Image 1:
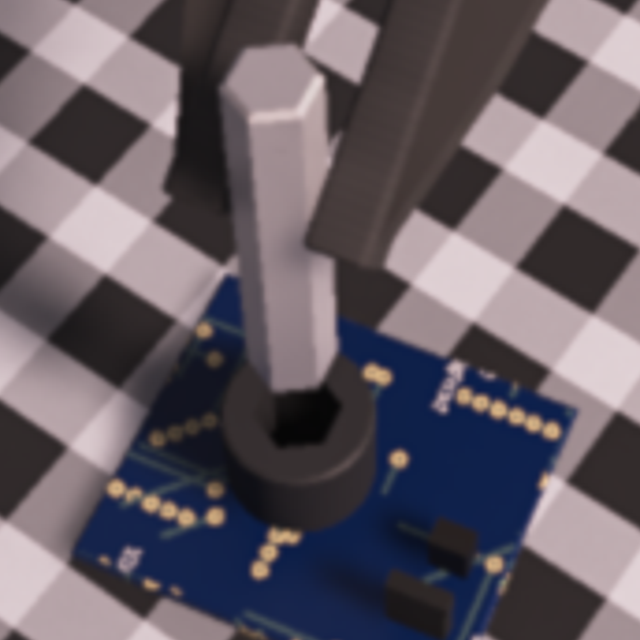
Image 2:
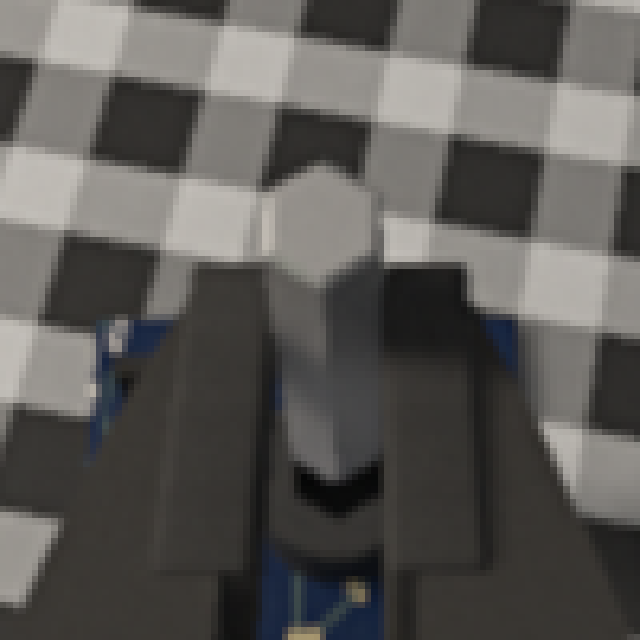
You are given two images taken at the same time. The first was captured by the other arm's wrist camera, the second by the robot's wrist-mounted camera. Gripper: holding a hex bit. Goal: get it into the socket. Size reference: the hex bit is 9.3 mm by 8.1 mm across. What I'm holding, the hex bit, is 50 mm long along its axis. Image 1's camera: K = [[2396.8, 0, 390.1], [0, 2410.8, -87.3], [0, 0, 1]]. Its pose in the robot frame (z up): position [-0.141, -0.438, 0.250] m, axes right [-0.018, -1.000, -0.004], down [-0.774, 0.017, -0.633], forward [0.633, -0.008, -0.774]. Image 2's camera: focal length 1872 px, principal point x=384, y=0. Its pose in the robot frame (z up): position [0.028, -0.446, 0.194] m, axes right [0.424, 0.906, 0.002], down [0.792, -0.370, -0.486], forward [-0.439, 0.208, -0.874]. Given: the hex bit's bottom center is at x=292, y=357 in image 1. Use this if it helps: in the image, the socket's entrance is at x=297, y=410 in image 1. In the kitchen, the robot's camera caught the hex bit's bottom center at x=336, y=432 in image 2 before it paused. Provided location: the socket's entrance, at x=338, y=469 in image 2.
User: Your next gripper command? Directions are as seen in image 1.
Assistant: It's lined up and straight, so slide it straight in.
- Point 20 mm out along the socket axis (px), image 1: x=290, y=317
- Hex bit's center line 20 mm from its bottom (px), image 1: x=284, y=256
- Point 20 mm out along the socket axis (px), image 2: x=334, y=408
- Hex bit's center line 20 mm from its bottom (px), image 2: x=332, y=362
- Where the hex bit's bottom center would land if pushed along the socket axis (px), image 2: x=339, y=467
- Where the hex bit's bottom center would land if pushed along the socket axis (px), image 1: x=296, y=411
